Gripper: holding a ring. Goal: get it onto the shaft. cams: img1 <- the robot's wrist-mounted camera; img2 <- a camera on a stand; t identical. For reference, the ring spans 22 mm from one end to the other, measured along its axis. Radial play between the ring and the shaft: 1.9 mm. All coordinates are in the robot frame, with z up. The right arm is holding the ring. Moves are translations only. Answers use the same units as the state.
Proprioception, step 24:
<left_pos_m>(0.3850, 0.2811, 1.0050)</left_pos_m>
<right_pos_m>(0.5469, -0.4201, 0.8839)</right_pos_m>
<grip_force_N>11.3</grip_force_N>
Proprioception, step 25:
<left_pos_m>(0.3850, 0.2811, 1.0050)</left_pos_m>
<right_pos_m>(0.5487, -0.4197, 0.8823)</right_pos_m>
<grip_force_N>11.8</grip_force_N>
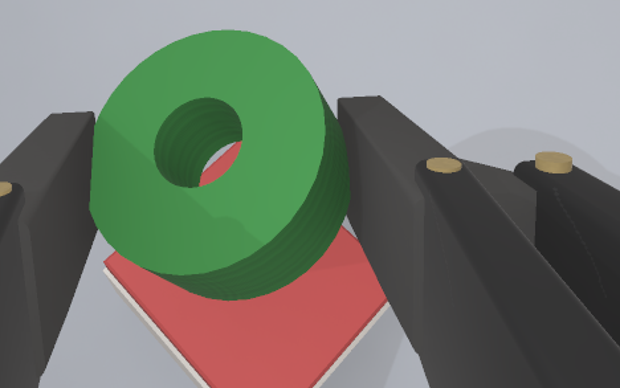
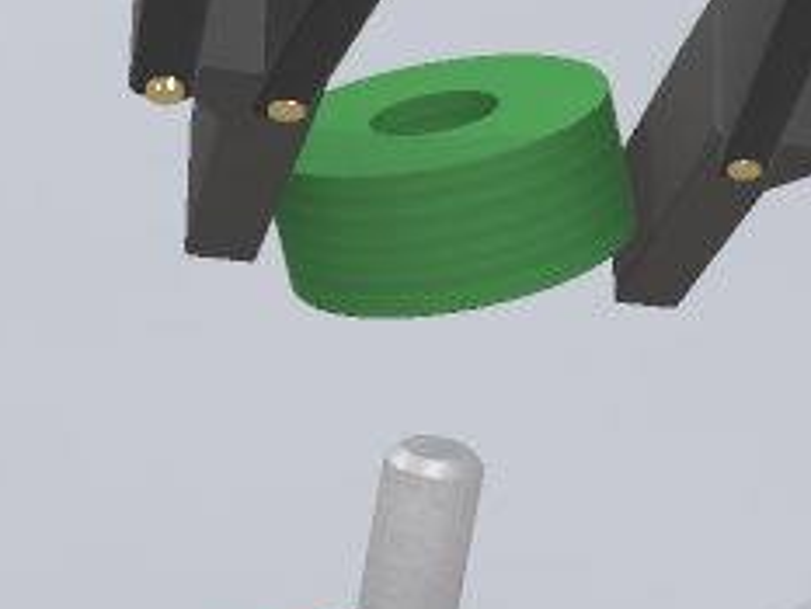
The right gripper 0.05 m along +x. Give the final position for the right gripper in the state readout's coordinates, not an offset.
(0.5987, -0.4197, 0.8823)
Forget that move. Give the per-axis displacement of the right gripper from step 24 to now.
(0.0018, 0.0004, -0.0016)
